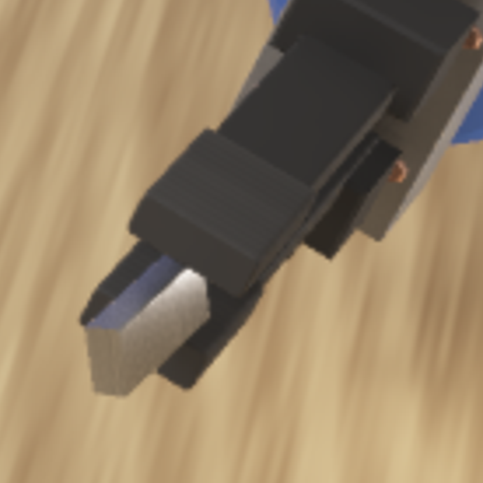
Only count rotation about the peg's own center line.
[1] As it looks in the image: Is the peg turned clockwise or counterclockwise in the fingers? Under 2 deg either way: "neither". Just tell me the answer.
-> counterclockwise
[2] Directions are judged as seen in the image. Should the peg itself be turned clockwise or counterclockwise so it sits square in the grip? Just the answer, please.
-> clockwise
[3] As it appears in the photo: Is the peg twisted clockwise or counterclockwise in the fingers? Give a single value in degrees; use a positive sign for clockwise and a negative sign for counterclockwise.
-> -32
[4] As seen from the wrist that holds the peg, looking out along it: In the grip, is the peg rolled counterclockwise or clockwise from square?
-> clockwise
